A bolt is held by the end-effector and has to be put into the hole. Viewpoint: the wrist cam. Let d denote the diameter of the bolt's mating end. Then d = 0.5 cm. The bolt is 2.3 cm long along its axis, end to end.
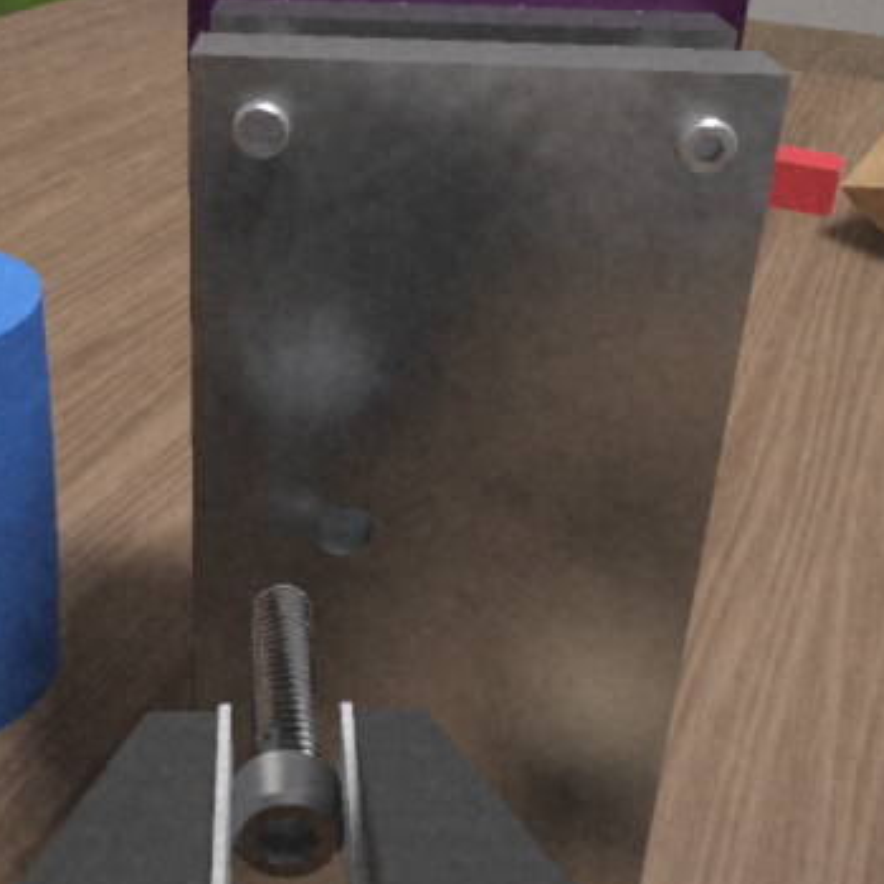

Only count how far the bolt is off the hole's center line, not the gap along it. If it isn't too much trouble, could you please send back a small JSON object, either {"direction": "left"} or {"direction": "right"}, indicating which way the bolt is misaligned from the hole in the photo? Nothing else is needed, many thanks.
{"direction": "left"}

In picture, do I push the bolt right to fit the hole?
Yes

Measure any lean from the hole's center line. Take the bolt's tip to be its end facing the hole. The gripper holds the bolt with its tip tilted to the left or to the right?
The tip is tilted to the left.

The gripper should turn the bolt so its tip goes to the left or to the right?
So the tip goes to the right.

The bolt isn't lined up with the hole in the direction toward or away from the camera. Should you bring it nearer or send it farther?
Nearer

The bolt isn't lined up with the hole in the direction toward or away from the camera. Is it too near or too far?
Too far

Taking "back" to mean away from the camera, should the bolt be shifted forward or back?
forward
